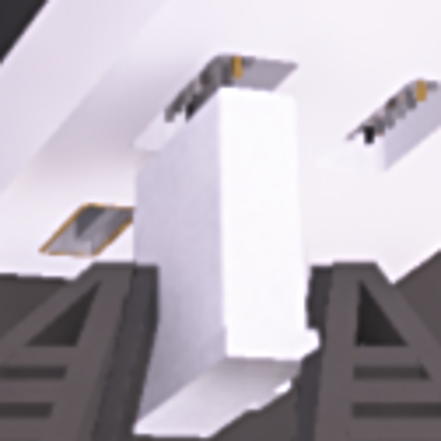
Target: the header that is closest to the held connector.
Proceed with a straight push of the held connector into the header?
Yes. It's lined up and straight, so guide it straight in.
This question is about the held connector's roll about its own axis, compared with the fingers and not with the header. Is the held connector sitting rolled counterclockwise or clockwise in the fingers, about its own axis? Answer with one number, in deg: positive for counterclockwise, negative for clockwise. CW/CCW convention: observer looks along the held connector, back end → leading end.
-27.7
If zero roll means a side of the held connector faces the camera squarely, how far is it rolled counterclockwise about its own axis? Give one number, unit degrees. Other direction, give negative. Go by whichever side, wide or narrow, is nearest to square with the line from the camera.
-22.9
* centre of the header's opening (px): [212, 106]
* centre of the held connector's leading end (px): [211, 135]
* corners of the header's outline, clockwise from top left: [218, 52], [302, 63], [207, 156], [128, 147]
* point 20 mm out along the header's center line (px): [217, 359]
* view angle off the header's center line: 67.0°
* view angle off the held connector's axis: 67.8°
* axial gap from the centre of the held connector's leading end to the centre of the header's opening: 0.25 cm
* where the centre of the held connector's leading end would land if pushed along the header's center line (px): [211, 106]
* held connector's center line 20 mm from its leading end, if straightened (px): [217, 393]
